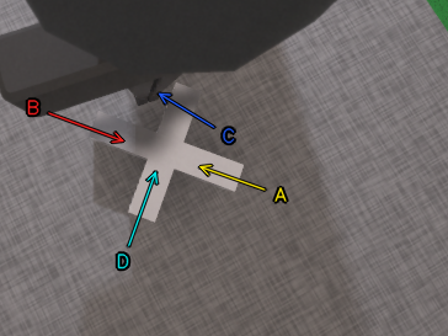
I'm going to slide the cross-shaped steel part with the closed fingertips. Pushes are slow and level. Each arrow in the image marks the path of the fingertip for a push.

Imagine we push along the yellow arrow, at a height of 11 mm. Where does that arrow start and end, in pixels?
From (264, 189) to (200, 166)

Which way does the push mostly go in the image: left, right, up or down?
left

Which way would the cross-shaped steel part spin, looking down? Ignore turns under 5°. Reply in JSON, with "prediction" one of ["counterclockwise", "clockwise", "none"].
{"prediction": "none"}
